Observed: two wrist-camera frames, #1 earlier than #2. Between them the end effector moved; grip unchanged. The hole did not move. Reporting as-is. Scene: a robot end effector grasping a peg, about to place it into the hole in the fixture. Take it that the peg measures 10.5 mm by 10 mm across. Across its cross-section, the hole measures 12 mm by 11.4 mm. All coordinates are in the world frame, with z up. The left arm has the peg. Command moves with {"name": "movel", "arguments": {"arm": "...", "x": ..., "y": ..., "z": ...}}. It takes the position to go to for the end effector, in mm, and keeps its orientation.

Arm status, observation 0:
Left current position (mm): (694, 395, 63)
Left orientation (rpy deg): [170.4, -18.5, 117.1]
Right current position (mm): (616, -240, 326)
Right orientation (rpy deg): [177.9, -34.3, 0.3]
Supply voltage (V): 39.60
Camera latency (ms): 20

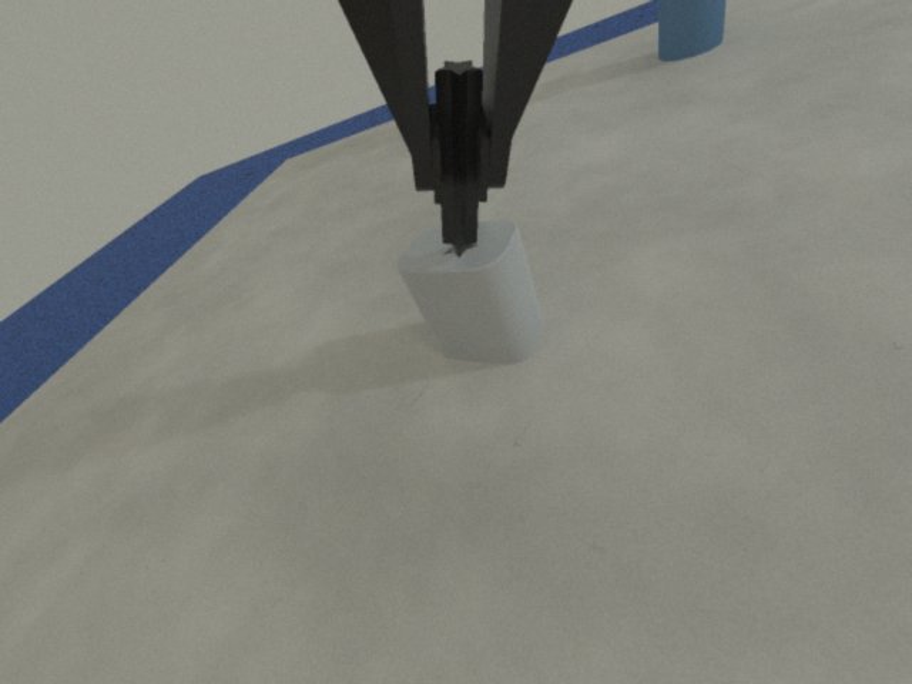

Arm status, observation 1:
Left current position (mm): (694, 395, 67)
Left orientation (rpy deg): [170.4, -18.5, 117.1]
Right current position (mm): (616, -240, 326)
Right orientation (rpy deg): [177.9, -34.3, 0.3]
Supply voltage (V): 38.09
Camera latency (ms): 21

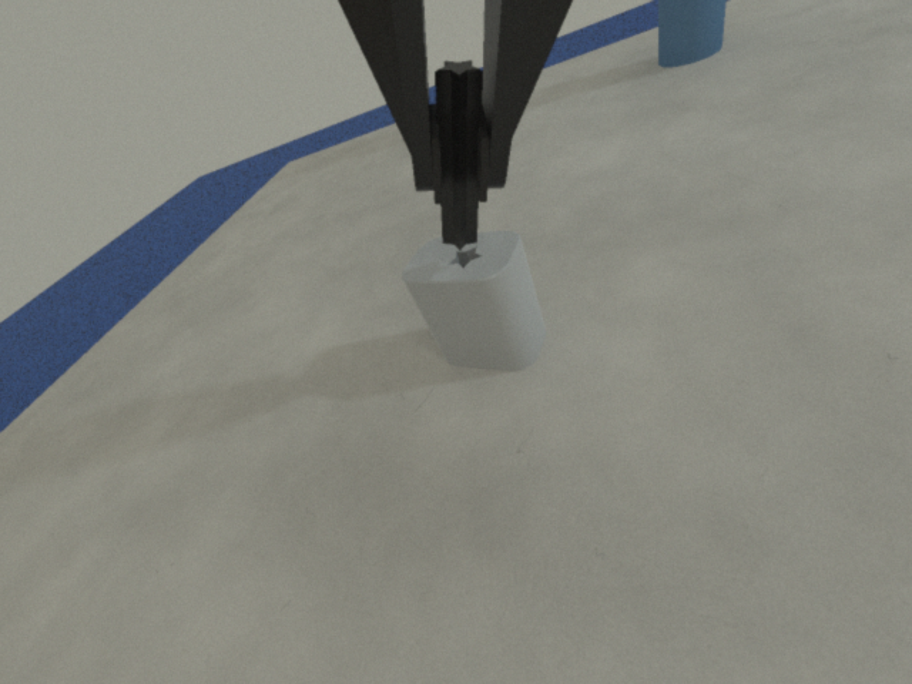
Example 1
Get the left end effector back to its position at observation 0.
{"name": "movel", "arguments": {"arm": "left", "x": 694, "y": 395, "z": 63}}
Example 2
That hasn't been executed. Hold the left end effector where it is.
{"name": "movel", "arguments": {"arm": "left", "x": 694, "y": 395, "z": 67}}
